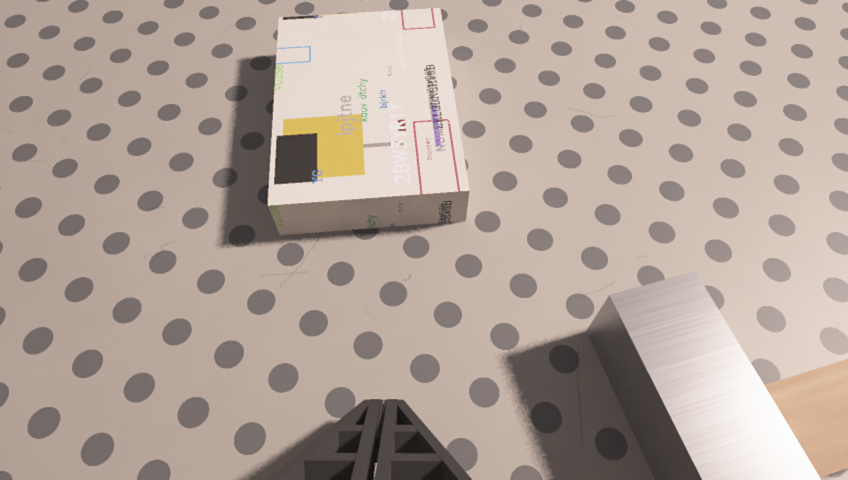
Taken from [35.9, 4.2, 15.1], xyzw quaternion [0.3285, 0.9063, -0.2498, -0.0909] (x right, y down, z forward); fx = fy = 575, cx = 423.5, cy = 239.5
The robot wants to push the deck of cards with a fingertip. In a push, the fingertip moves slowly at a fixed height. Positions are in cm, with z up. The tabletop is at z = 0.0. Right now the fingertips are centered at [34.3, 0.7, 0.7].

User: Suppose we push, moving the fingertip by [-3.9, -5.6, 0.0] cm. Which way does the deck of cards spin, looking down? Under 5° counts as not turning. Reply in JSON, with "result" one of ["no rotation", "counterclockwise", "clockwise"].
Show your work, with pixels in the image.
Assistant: The push goes from [384, 410] to [372, 186].
In the image, it goes mostly up.
The center of mass is at [366, 112].
The push's line passes through the center of mass.
Pushing up, through the center of mass, slides it with almost no turn.
Answer: {"result": "no rotation"}

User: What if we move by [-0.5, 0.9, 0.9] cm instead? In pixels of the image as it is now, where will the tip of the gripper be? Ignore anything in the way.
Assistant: [422, 415]

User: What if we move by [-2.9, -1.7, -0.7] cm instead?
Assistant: [427, 304]

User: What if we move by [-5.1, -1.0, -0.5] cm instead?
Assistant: [502, 276]

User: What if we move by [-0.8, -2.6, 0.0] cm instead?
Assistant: [349, 316]
